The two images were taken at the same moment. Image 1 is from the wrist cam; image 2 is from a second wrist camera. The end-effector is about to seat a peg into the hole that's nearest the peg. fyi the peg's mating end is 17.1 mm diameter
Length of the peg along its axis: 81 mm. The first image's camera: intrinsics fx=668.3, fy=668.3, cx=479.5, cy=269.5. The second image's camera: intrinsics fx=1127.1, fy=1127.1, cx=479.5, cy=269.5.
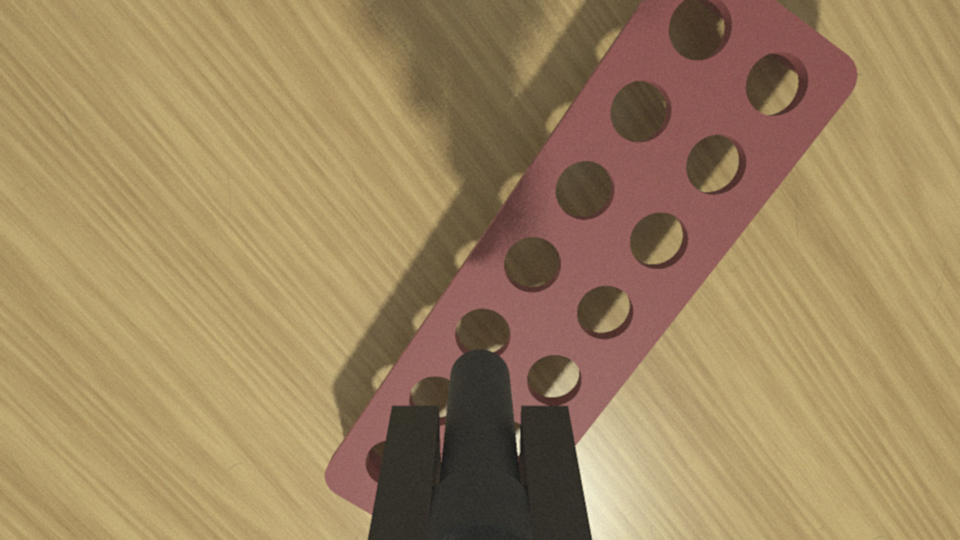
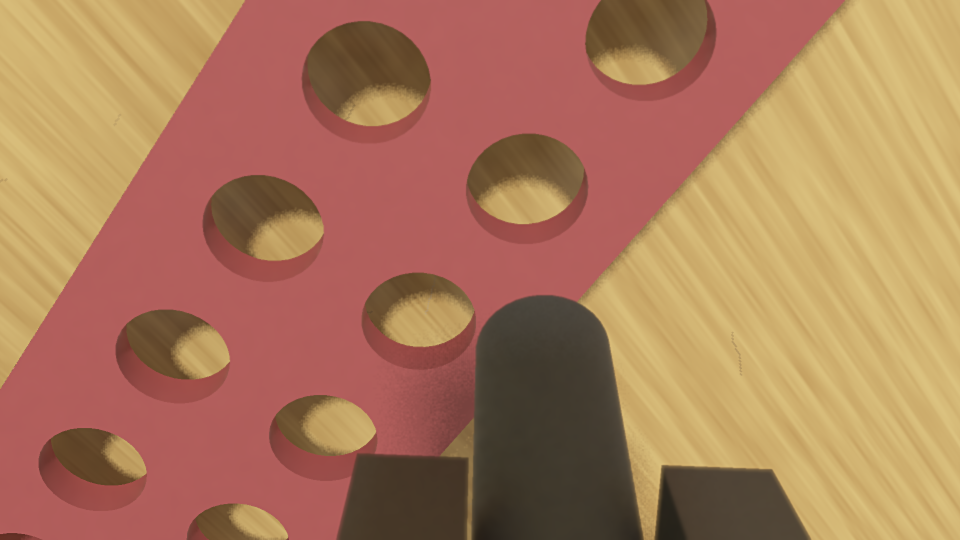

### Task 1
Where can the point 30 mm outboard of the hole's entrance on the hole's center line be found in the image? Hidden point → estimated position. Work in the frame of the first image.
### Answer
[480, 368]
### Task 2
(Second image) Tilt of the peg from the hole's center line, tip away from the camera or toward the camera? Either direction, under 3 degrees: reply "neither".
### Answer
neither
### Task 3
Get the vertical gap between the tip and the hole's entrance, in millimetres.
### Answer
41.6 mm
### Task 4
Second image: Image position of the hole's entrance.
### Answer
[527, 190]
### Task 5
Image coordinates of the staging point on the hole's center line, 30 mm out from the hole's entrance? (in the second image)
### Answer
[538, 285]
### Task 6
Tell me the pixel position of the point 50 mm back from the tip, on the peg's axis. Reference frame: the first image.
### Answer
[479, 472]
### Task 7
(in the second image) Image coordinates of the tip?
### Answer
[542, 348]
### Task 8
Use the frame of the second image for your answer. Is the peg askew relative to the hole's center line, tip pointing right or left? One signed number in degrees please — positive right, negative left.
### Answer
1.1
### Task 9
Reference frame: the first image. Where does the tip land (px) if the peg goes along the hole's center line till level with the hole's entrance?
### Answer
[482, 327]
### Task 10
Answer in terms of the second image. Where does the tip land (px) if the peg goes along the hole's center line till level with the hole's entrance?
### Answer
[526, 205]
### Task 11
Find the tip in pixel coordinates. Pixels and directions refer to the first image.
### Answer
[479, 375]
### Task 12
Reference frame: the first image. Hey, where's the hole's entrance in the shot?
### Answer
[482, 335]
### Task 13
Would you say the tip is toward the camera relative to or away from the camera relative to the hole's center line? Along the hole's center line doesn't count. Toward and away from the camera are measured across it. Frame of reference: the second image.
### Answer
away
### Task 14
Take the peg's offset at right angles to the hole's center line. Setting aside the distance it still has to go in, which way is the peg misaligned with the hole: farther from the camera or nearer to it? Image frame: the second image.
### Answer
Farther
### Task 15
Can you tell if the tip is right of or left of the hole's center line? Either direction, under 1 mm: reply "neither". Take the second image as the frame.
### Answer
neither
